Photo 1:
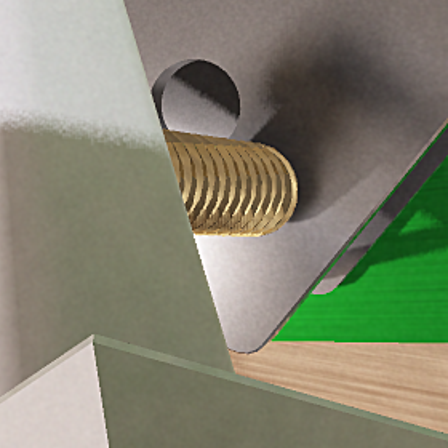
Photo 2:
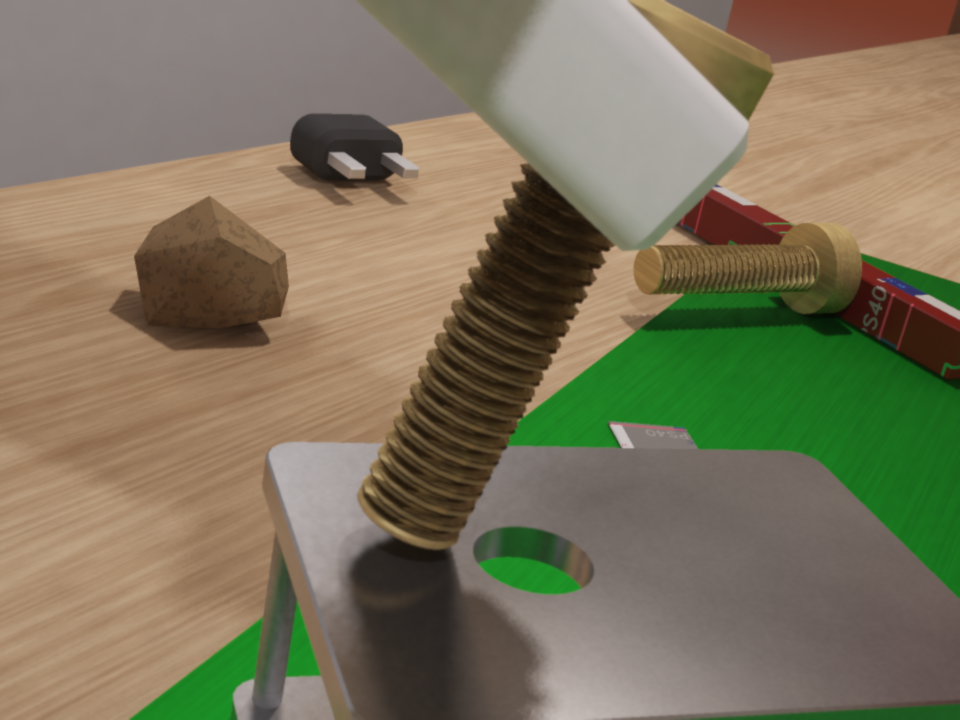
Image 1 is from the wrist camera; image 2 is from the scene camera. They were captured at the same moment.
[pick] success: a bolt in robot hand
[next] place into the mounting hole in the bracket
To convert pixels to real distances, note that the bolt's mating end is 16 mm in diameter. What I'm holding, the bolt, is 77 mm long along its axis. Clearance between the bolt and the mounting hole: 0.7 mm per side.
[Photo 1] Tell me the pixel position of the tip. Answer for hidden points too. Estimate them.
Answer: (255, 190)
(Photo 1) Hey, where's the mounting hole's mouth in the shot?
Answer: (192, 106)
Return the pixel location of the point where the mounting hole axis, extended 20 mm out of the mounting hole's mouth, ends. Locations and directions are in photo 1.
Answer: (139, 111)
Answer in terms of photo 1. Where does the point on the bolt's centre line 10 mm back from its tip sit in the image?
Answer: (218, 186)
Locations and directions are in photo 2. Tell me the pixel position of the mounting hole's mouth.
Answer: (533, 559)
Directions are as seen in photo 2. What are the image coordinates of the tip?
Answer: (406, 518)
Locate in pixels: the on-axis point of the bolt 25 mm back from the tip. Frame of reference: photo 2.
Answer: (485, 365)
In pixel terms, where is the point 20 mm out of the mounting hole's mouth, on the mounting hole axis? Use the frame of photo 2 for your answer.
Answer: (561, 434)
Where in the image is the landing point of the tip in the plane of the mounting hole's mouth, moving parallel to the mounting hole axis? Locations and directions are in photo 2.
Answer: (401, 541)
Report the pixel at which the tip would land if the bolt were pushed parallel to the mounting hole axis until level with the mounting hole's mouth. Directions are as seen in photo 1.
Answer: (263, 187)
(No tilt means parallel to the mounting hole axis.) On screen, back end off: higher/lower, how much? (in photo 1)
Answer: Higher, 12°
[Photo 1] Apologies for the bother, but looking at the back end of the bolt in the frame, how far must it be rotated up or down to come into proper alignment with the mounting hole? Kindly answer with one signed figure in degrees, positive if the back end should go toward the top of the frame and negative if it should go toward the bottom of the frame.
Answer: -12°
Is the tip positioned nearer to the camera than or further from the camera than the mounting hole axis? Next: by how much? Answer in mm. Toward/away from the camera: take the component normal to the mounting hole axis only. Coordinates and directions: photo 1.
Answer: nearer, 8.9 mm
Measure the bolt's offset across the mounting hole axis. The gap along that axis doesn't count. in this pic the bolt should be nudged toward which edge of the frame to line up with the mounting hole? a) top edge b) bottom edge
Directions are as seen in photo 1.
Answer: a
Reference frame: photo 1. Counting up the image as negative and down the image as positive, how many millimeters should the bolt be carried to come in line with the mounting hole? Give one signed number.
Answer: -16.6 mm
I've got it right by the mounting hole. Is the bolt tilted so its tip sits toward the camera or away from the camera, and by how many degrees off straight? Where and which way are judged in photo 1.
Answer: Tip toward the camera, 12°
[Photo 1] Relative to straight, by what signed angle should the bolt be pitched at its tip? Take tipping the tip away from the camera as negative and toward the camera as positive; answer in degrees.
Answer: -12°
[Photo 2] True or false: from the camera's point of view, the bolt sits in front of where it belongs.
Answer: True
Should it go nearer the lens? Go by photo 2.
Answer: No
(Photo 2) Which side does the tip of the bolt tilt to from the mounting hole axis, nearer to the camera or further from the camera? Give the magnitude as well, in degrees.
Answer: nearer, 7°
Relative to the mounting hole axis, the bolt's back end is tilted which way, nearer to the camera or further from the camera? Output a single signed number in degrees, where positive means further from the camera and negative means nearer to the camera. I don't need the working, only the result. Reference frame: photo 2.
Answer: +7
